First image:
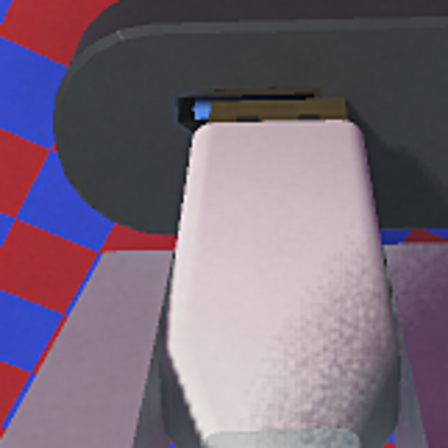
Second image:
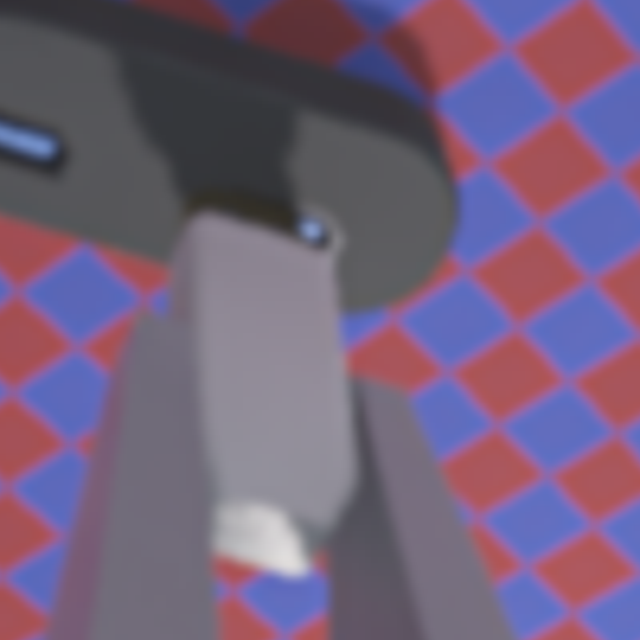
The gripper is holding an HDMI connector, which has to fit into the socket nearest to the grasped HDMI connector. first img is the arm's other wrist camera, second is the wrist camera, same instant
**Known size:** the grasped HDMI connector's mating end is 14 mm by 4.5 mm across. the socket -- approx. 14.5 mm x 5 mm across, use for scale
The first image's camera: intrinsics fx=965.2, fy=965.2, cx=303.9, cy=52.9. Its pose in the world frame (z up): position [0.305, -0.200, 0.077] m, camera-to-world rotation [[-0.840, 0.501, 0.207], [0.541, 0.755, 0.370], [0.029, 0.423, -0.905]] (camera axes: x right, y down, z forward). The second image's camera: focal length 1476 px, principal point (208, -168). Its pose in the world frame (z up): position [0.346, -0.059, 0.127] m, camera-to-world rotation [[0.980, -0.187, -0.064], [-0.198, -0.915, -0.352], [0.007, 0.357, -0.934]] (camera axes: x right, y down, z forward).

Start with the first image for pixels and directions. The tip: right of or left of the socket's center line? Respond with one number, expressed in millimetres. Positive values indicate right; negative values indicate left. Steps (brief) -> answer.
Tip at (278, 117), socket at (246, 115)
Gap along the axis ≈ 0.2 mm
Pushed straight in, it lands at (278, 117)
Its miss has a component of 31.5 px right
Scale that way ≈ 9.45 px/mm
Offset = 31.5 / 9.45 = 3.3 mm
Answer: 3.3
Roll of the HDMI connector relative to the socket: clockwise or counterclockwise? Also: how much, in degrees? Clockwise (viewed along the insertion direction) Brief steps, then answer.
Across its tip, its midline runs from (211, 119) to (344, 116)
Matched to the socket, that would run from (211, 119) to (344, 116)
So it's rolled about 0°
Answer: 0°
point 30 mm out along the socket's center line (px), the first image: (237, 302)
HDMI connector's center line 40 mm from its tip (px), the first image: (280, 400)
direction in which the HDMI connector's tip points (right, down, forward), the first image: [-0.03, -0.42, 0.91]
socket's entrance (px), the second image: (273, 223)
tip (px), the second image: (247, 214)
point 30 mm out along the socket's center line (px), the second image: (288, 415)
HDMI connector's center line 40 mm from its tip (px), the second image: (261, 487)
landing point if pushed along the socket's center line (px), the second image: (247, 213)
